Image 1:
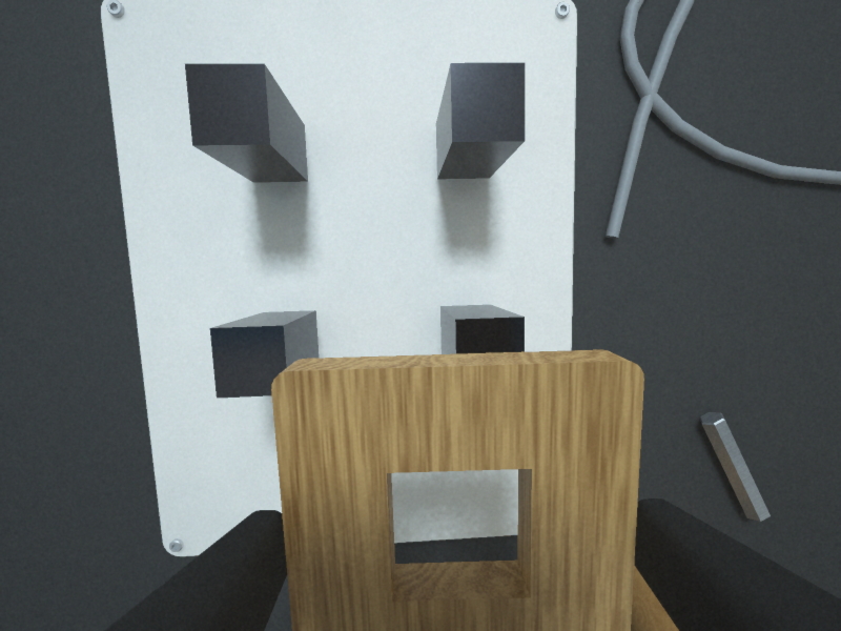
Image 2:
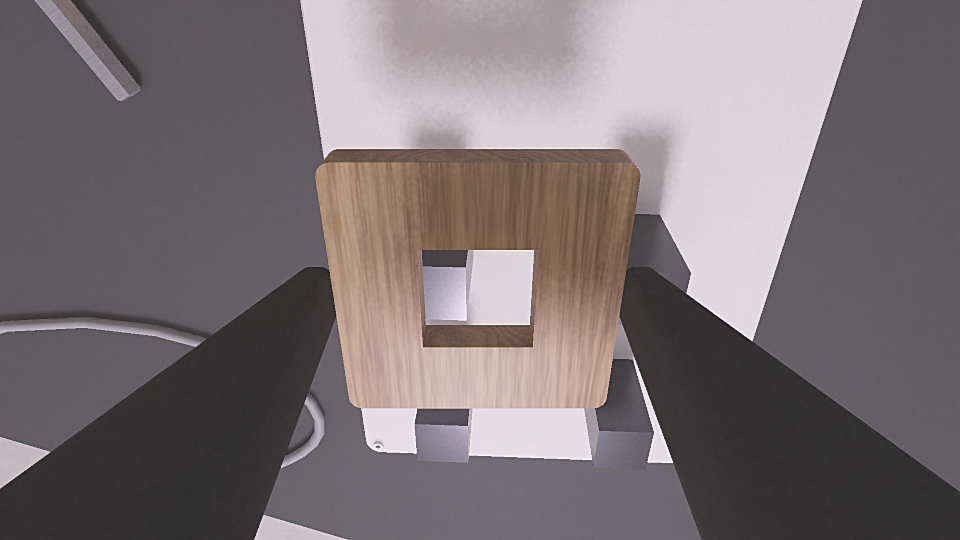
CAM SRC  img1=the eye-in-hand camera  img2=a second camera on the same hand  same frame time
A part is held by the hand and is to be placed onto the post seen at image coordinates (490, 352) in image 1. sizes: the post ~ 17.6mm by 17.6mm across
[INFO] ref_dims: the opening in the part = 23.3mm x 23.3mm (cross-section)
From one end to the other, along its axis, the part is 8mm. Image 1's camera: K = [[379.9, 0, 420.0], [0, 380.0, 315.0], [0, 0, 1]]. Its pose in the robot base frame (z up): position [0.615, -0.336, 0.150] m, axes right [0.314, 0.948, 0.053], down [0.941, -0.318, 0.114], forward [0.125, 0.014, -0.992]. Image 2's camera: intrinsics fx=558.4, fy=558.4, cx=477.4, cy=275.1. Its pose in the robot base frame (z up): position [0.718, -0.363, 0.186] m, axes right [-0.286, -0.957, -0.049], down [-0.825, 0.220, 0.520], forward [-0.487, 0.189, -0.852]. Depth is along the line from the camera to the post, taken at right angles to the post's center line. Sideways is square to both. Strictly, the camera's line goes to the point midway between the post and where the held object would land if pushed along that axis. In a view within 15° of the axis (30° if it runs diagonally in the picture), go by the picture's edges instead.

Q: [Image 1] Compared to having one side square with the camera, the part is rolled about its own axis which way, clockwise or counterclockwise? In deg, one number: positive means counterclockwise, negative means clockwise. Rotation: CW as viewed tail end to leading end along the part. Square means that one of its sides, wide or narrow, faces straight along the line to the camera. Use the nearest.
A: -7
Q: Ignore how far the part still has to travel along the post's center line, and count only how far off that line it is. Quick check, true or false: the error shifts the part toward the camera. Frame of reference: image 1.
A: False
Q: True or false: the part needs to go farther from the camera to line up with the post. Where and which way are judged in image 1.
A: False
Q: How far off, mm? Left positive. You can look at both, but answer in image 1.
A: 21.8 mm
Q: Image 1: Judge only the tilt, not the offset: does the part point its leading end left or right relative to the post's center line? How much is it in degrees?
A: Right, 3°
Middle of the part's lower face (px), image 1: (455, 505)
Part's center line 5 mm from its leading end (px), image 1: (458, 523)
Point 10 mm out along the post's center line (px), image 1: (500, 361)
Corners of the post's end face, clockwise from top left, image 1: (455, 319), (524, 316), (524, 384), (456, 387)
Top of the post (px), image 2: (434, 293)
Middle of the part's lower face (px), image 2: (477, 280)
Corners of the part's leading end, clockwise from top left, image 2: (324, 148), (631, 148), (598, 384), (357, 384)
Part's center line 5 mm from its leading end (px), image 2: (477, 292)
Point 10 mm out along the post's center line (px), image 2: (430, 314)
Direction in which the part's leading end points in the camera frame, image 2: [0.00, -0.50, 0.86]
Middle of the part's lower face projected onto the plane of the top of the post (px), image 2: (483, 222)
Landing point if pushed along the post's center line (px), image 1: (439, 439)
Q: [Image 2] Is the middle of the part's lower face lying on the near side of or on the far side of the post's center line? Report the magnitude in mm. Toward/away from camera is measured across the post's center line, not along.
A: Near side, 24.2 mm
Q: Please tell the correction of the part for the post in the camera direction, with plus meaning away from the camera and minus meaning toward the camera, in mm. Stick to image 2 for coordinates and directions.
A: +24.2 mm
